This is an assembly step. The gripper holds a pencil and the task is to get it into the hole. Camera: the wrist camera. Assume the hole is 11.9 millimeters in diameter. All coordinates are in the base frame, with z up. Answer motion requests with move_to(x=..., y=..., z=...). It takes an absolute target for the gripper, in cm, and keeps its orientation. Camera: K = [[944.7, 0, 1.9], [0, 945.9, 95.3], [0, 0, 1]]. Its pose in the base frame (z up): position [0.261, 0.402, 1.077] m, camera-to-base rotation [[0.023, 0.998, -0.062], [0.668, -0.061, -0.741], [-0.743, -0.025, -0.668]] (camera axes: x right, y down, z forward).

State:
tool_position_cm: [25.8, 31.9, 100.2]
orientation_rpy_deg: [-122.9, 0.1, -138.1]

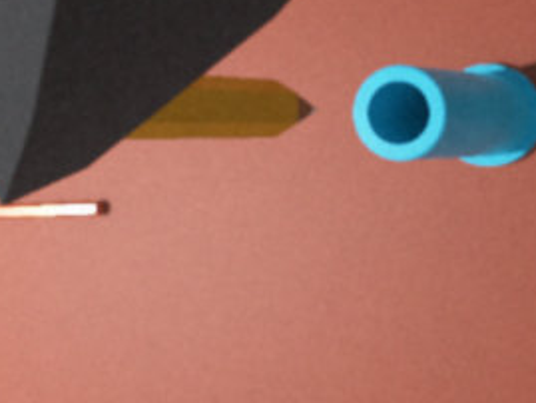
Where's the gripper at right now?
[25.8, 31.9, 100.2]
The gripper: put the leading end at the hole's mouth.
move_to(x=25.8, y=31.9, z=97.2)
